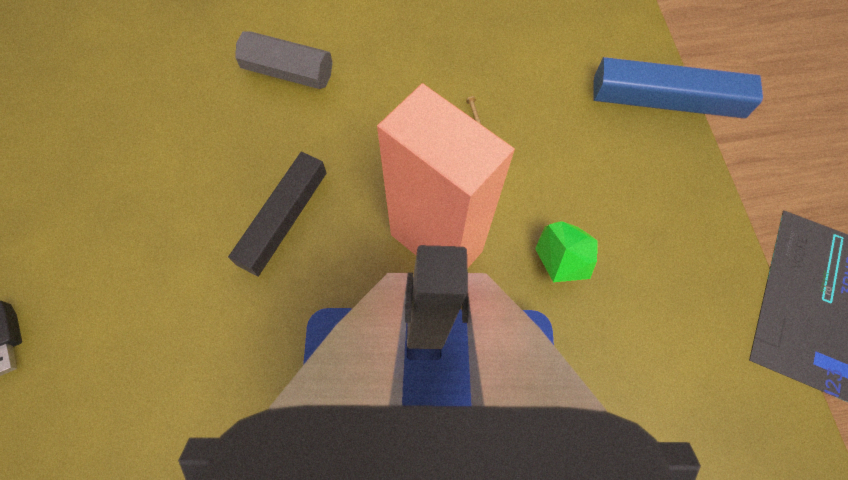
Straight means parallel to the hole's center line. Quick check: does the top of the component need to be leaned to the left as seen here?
Yes.
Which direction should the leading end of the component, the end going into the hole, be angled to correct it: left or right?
right
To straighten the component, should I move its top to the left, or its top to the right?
Top to the left
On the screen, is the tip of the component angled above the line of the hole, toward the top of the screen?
No
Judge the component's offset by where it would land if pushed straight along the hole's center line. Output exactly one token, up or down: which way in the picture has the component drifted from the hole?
down
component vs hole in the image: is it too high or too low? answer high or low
low
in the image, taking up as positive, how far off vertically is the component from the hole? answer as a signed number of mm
-1.7 mm
